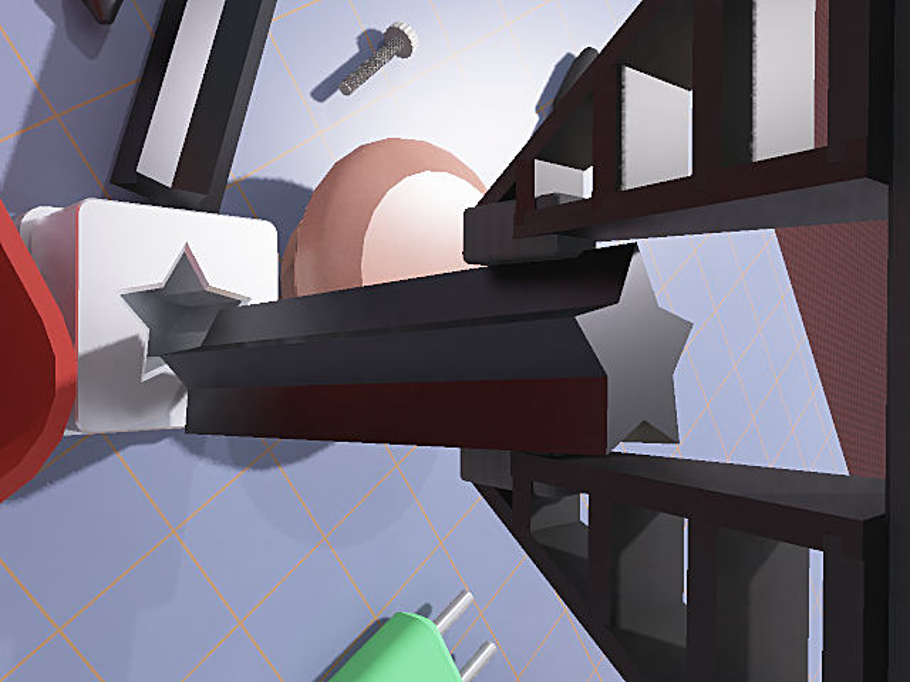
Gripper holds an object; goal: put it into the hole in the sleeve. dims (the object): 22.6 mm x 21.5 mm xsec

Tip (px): (220, 376)
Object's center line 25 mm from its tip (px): (303, 372)
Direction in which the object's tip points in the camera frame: [-0.71, 0.06, 0.70]

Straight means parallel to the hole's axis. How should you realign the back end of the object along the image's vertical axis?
Tilt it down
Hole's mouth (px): (186, 318)

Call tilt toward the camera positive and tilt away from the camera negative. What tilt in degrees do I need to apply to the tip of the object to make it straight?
-2°

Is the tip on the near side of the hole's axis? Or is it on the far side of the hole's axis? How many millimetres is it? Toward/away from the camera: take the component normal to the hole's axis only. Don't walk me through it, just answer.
1.4 mm to the far side
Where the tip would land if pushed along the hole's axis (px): (195, 375)
